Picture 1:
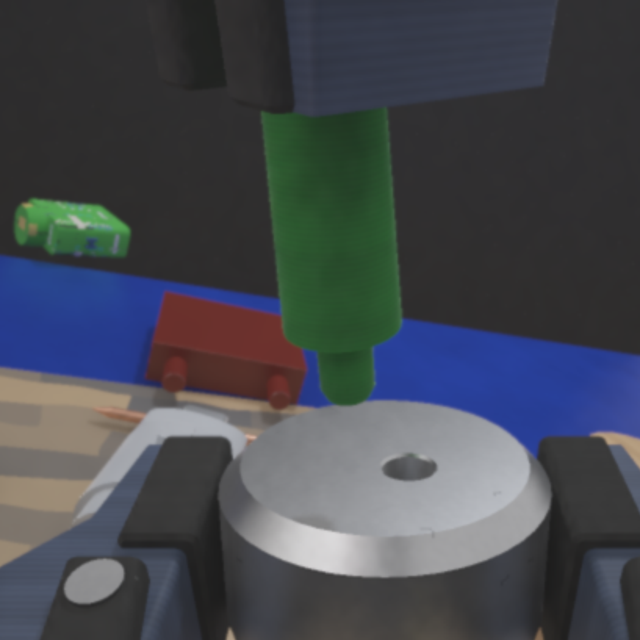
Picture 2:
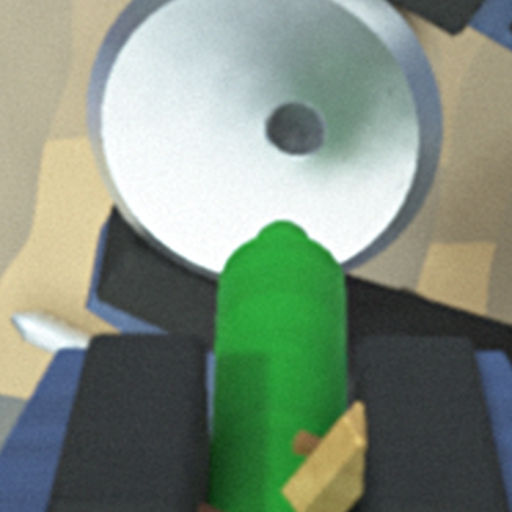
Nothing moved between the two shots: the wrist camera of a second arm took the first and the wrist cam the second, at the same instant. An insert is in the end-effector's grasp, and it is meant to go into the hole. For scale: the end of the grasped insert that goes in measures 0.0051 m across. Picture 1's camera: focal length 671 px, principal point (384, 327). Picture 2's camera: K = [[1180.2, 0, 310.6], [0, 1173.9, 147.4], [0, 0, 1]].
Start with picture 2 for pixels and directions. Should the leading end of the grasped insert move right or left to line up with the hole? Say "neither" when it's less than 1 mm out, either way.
left
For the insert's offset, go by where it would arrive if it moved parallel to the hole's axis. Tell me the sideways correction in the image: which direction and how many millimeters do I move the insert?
Left, 2.0 mm
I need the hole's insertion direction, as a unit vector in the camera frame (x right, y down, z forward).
[0.11, -0.35, 0.93]
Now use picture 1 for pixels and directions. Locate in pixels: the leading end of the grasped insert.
(348, 394)
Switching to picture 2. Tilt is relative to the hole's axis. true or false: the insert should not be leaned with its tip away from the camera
false
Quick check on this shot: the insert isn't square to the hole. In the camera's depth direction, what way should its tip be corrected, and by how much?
Away from the camera, 5°
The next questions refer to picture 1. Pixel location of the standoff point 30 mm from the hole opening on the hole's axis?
(411, 162)
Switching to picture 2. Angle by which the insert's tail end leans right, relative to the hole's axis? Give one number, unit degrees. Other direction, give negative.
9
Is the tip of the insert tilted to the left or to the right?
The tip is tilted to the left.
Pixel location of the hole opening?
(295, 130)
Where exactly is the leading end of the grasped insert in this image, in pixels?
(282, 237)
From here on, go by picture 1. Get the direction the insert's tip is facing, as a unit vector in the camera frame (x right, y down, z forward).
[0.05, 0.90, 0.44]
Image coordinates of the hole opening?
(408, 466)
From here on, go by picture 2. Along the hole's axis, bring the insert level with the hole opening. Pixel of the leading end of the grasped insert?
(295, 197)
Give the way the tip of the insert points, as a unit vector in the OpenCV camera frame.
[-0.01, -0.47, 0.88]
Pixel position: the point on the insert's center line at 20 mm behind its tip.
(280, 384)
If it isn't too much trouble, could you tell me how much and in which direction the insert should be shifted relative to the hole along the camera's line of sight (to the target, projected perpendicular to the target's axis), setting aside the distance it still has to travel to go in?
6.5 mm toward the camera
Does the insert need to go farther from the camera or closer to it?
Closer to the camera, by 6.5 mm.
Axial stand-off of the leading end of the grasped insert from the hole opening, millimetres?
9.3 mm
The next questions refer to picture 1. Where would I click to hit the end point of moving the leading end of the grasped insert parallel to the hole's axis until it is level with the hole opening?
(350, 484)
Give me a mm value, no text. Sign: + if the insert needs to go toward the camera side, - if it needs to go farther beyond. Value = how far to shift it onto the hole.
-3.5
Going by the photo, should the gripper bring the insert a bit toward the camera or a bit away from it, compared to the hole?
A bit away from the camera, 3.5 mm.
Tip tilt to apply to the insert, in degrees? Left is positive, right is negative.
+3°
